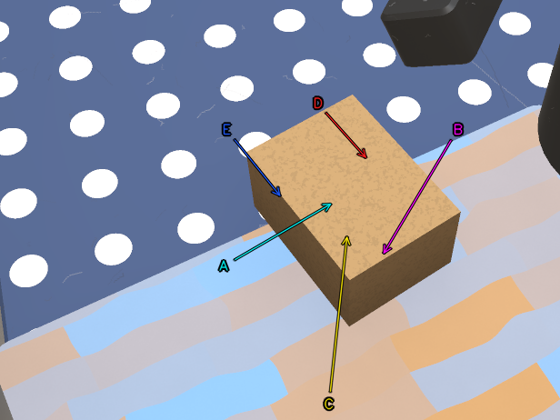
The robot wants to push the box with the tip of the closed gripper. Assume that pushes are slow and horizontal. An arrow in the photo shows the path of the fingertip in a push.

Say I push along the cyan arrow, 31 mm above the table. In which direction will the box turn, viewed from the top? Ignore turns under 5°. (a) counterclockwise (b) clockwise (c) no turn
c
